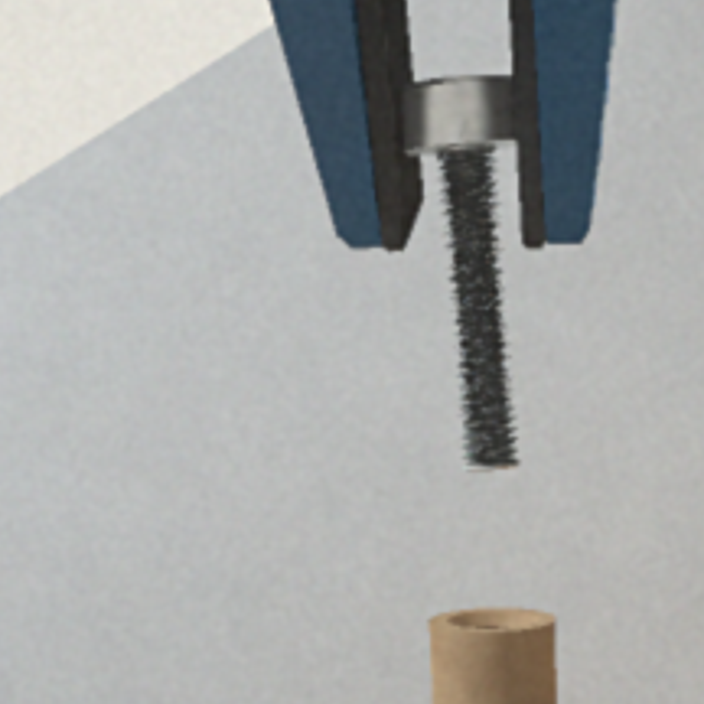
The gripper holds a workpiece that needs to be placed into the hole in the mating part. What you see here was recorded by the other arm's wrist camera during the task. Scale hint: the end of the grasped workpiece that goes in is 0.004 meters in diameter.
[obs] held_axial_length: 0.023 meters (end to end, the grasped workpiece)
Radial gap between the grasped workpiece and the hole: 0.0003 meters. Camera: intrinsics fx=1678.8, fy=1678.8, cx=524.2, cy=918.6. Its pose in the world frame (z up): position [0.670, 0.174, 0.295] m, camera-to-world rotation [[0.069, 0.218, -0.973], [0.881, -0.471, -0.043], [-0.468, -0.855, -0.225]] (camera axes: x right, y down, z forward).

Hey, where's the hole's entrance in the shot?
(492, 619)

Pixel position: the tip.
(492, 467)

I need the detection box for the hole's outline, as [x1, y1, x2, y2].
[459, 613, 525, 625]

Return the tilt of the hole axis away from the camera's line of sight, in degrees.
79

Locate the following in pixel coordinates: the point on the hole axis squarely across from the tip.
(488, 464)

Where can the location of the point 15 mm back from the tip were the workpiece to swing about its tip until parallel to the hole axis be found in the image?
(486, 222)

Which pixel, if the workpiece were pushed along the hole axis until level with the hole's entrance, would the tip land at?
(495, 625)

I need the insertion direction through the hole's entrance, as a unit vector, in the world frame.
[-0.14, -0.44, -0.89]

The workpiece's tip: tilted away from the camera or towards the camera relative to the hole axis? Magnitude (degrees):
1 degree towards

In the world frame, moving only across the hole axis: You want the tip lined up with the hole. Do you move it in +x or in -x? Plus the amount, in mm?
2.2 mm -x

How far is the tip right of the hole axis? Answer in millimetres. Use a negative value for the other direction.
+0.2

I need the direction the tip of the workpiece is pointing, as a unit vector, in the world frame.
[-0.13, -0.39, -0.91]

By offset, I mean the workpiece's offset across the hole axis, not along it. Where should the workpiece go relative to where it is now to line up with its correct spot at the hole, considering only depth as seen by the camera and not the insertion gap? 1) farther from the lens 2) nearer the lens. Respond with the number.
1

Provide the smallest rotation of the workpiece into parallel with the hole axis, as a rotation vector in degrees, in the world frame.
[-3, 1, 0]

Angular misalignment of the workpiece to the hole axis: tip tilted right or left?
Right

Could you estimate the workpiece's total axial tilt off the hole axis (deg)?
4
